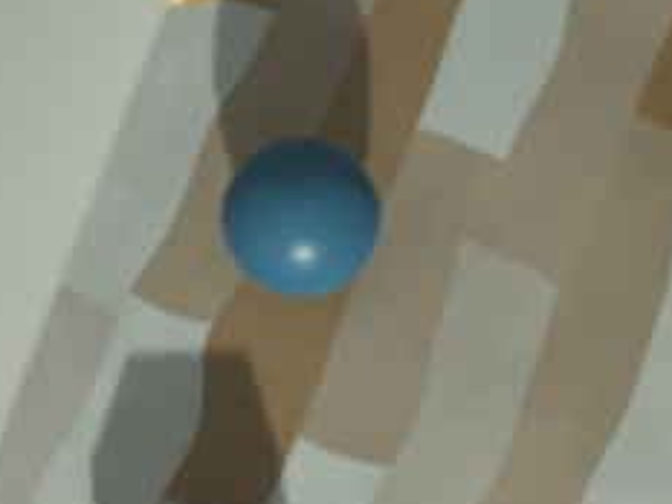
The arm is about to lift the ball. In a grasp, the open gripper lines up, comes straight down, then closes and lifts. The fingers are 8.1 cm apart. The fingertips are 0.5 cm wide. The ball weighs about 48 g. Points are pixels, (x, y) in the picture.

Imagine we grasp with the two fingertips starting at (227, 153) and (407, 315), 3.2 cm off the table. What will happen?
It's held firmly, and lifts cleanly.
